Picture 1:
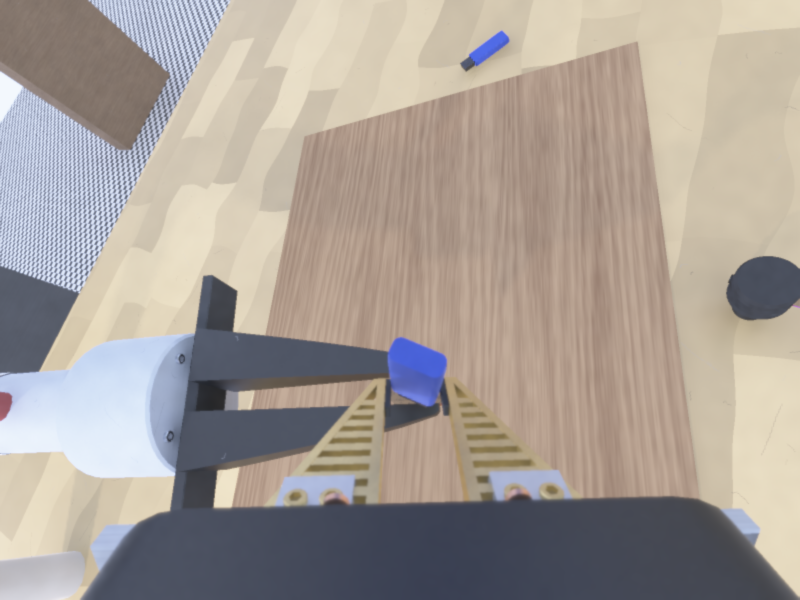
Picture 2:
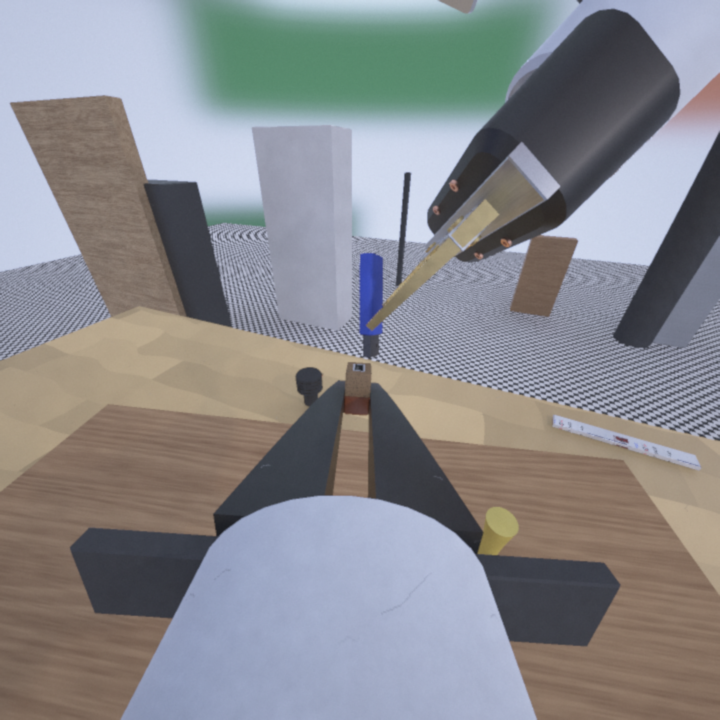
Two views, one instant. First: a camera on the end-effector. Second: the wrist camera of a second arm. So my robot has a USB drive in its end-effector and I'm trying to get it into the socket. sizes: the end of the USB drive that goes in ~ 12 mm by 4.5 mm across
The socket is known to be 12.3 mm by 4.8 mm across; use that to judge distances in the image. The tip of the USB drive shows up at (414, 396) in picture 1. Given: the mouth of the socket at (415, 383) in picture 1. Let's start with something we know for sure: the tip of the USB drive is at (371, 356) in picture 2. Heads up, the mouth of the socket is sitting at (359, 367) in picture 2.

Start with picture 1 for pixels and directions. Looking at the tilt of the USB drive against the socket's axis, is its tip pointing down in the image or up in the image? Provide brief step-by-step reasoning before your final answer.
Tip at (414, 396)
50 mm back along its center line: (417, 359)
If it were straight, that would be at (400, 371)
The difference has a component of 12.3 px up in the image
At about 3.53 px/mm, that's 12.3 / 3.53 = 3.5 mm
Its rear end leans asin(3.5 / 50) = 4° that way, so its tip points down in the image
Answer: Down
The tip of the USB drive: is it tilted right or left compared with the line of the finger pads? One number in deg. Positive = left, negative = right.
0
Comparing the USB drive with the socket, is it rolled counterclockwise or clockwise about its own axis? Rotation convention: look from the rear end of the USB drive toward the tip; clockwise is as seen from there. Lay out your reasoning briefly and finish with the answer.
Across its tip, its midline runs from (400, 390) to (428, 402)
Matched to the socket, that would run from (398, 396) to (429, 395)
So it's rolled about 25° clockwise
Answer: Clockwise
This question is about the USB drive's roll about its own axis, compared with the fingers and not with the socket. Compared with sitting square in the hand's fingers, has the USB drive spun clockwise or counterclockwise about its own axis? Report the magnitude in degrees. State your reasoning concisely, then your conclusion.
Across its tip, its midline runs from (400, 390) to (428, 402)
Square in the fingers, that would run from (398, 396) to (429, 395)
So it's rolled about 25° clockwise
Answer: 25° clockwise
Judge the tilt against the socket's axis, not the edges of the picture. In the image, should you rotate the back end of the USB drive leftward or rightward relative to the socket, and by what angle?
Leftward, 5°
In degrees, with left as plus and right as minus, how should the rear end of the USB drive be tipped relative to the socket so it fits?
+5°
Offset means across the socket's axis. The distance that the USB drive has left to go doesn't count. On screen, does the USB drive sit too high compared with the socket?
No
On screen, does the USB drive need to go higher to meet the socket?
Yes
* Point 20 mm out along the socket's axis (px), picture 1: (411, 374)
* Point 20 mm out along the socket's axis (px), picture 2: (361, 331)
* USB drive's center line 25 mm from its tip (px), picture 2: (371, 309)
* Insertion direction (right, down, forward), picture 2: [-0.07, 0.96, 0.25]
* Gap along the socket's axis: 6.8 mm
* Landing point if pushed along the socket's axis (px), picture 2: (370, 368)
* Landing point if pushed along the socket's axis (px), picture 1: (415, 398)
